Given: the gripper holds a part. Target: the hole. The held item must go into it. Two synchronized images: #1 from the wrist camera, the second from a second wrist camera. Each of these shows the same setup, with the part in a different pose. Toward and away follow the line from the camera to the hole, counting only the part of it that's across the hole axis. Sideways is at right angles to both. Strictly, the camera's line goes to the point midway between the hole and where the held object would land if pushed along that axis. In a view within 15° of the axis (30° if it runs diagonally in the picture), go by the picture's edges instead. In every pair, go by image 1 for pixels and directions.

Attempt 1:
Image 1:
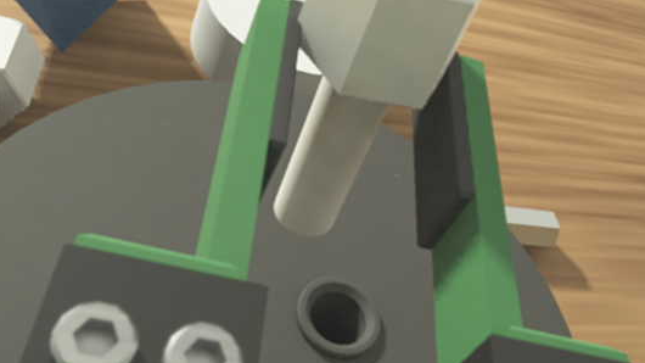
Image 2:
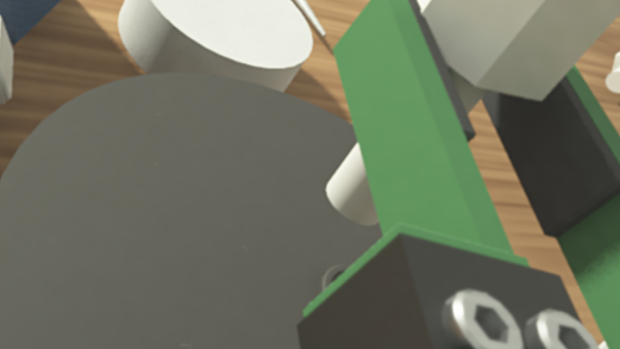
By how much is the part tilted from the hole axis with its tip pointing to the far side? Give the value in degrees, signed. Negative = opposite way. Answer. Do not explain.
0
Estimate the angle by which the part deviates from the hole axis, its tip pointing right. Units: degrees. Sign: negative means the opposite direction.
3
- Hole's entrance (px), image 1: (340, 314)
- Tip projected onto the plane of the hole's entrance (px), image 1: (268, 281)
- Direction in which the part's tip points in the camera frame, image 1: [-0.34, 0.73, 0.59]

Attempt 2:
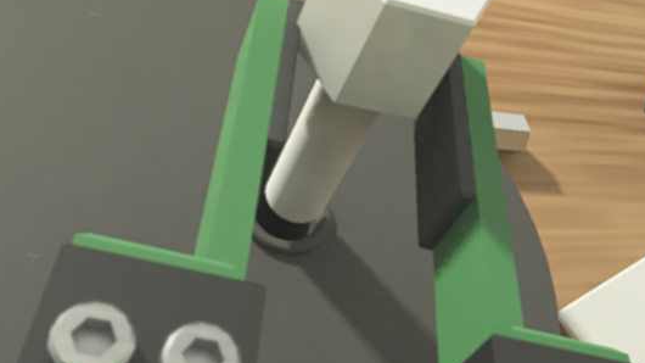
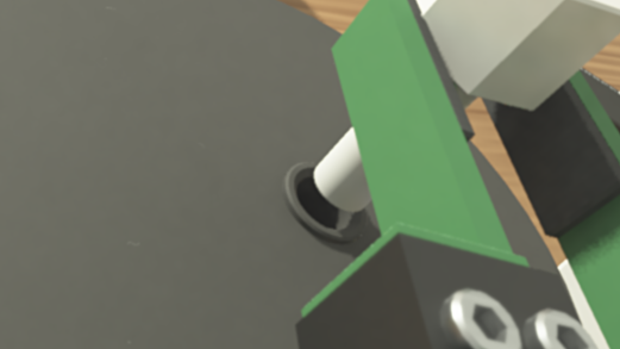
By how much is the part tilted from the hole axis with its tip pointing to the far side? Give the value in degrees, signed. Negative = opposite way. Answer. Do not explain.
0
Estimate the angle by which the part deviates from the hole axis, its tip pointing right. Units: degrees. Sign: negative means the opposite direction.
0
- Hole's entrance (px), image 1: (287, 209)
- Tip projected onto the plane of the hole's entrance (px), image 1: (289, 208)
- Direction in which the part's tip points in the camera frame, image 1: [-0.38, 0.65, 0.65]

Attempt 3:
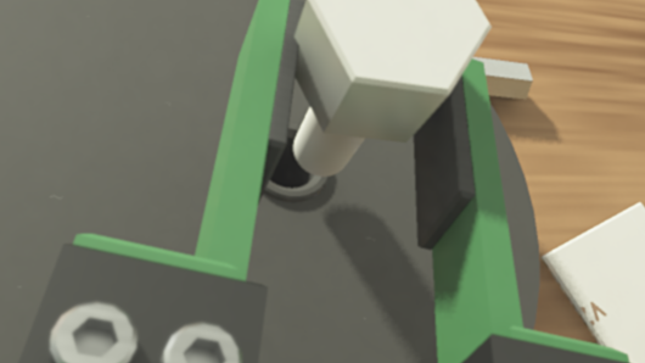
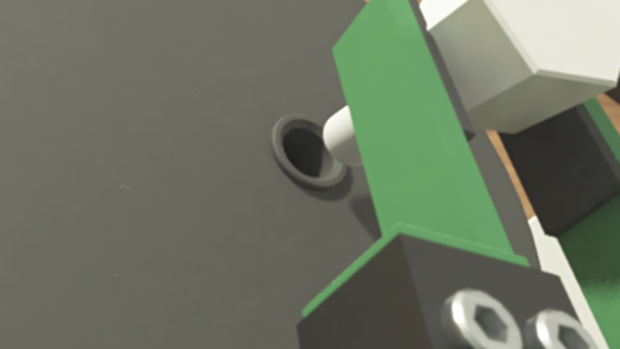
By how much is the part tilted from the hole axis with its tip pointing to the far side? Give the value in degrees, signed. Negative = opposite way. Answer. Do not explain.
16
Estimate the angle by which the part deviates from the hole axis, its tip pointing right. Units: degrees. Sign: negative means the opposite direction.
1
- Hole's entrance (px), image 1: (289, 158)
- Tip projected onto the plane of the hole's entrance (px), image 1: (312, 164)
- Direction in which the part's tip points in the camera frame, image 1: [-0.26, 0.38, 0.89]

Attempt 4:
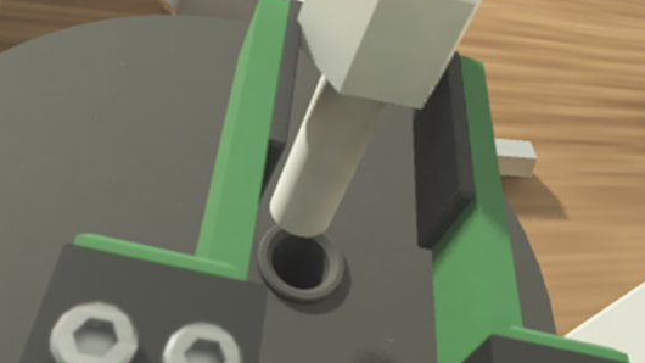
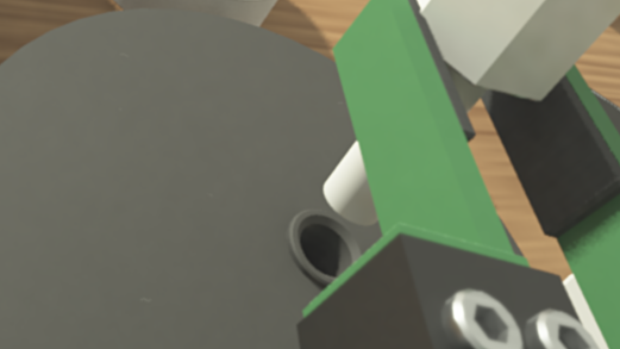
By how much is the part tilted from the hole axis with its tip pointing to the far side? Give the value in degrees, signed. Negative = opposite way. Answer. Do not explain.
-7
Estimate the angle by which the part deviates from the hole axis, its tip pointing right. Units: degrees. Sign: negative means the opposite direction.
4
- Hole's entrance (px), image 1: (303, 258)
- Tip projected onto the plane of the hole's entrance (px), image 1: (276, 254)
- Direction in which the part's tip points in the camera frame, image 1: [-0.36, 0.74, 0.58]
